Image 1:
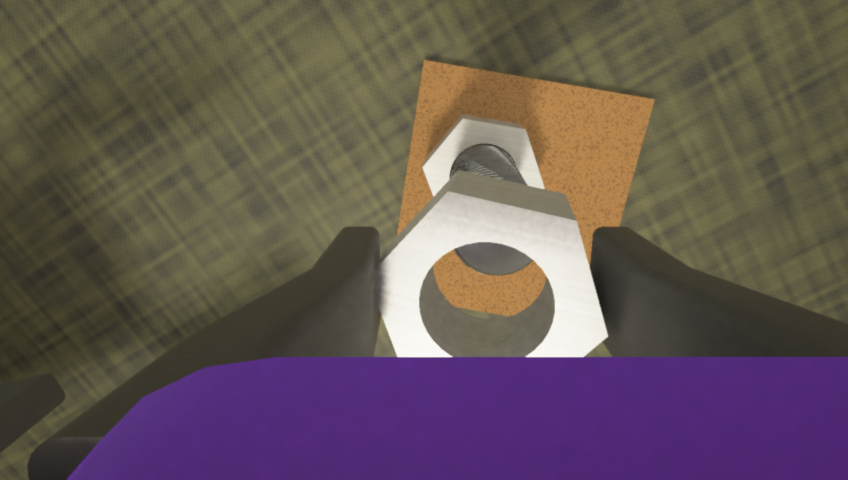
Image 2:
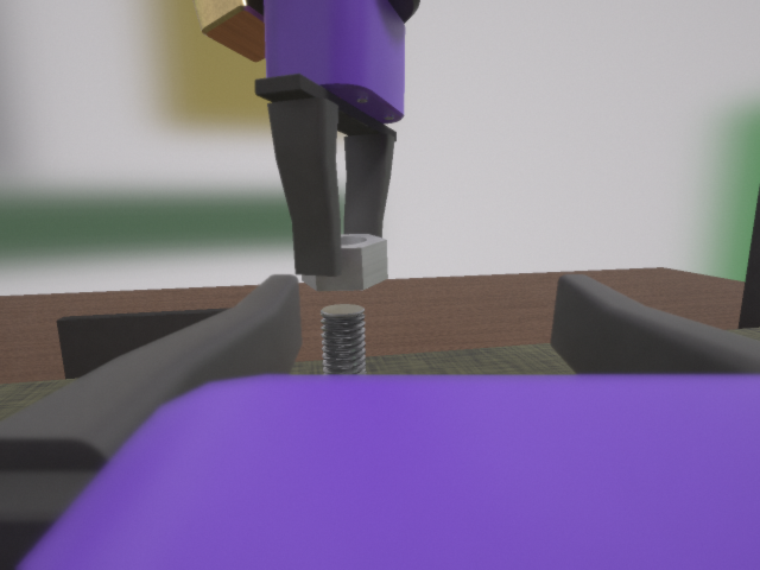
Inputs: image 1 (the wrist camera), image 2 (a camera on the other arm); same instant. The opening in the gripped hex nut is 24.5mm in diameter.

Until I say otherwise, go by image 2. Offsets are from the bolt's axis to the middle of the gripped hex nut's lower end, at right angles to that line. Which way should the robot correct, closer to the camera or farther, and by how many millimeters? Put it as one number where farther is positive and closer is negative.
+4.2 mm
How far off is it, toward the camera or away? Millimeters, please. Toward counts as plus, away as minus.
+4.2 mm
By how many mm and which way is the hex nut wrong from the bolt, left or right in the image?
1.5 mm right
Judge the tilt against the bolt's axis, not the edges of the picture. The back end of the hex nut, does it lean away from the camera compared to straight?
No
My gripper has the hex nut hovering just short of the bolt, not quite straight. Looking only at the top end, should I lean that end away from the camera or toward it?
Away from the camera.
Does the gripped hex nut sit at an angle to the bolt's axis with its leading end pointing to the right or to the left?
Right
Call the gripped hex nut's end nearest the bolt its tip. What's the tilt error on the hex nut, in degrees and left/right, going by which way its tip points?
2.0° right
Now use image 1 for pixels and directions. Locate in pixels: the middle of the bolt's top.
(498, 232)
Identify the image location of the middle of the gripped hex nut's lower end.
(489, 267)
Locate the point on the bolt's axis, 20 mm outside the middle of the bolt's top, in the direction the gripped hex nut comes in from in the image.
(506, 259)
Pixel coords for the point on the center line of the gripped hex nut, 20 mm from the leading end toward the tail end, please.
(485, 305)
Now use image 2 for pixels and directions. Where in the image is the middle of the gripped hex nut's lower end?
(344, 280)
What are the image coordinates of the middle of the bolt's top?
(342, 308)
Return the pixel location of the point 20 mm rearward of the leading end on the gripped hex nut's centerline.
(342, 241)
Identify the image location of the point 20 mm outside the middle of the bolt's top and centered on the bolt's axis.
(341, 271)
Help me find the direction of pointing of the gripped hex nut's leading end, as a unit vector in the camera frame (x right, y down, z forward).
[0.04, 0.96, 0.28]
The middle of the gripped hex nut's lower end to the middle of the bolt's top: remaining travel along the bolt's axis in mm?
16.2 mm
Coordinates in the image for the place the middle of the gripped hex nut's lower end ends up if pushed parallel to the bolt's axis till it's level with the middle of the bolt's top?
(345, 310)
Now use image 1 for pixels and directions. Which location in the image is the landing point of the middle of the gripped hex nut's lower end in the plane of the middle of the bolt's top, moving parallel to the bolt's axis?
(485, 244)
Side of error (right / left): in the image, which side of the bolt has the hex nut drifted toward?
Left
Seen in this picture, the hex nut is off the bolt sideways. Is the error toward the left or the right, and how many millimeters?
Toward the left, 3.8 mm
